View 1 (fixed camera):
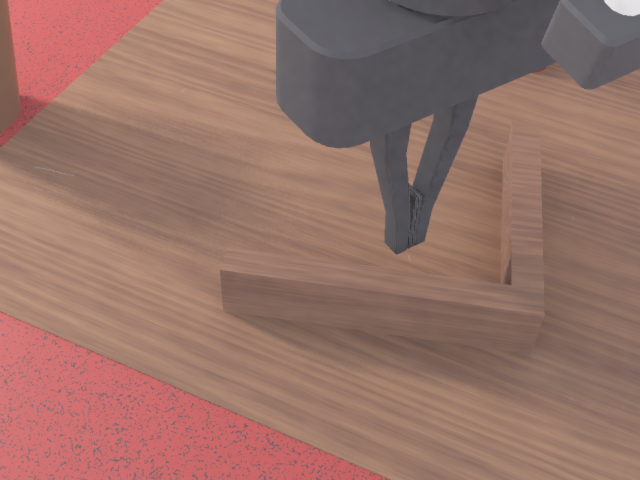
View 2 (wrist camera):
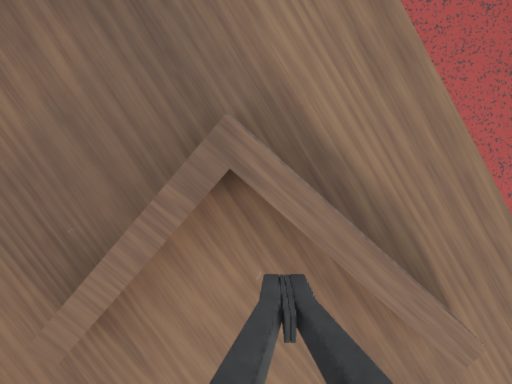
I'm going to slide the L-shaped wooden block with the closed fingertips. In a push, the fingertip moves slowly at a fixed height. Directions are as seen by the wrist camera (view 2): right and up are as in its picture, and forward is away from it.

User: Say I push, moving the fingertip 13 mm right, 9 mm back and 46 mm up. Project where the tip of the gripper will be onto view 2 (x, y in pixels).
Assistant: [313, 187]

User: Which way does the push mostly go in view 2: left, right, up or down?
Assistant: up

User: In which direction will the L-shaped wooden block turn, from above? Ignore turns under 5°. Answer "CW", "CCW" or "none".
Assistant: CCW
